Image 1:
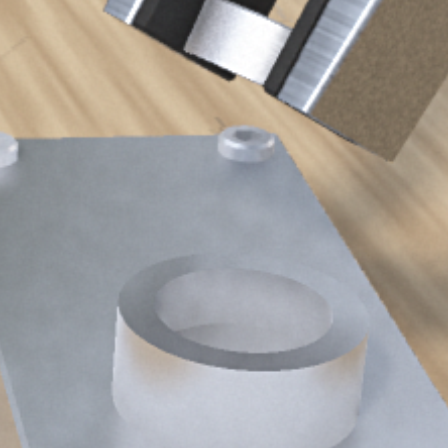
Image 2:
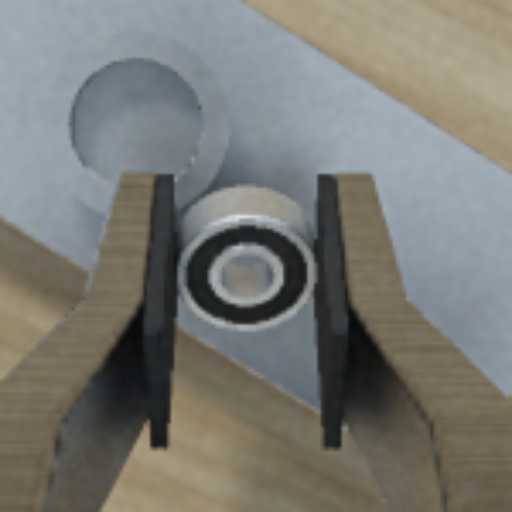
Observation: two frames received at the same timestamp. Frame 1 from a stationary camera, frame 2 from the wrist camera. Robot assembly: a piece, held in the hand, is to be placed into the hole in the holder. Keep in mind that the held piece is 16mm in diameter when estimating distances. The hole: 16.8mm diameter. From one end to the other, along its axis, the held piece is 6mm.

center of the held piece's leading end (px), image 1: (257, 83)
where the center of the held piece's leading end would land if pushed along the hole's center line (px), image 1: (244, 223)
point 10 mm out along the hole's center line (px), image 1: (252, 212)
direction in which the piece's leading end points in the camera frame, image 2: [-0.04, -0.56, 0.83]
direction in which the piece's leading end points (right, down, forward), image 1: [-0.41, 0.91, 0.02]
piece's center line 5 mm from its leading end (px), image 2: (246, 270)
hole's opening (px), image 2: (136, 125)
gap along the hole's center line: 15.4 mm
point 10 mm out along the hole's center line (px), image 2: (133, 127)
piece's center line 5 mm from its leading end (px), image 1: (278, 36)
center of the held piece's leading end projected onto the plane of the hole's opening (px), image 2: (239, 231)
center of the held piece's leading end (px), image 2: (244, 245)
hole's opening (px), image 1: (243, 309)

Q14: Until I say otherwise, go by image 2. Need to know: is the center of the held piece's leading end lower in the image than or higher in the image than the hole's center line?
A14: lower

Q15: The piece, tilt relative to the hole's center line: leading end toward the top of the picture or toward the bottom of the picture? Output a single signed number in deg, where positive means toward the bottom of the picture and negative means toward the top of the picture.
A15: -29

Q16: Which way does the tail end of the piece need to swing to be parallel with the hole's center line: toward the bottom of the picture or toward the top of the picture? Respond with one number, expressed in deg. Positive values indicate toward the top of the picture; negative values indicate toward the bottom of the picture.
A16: 29
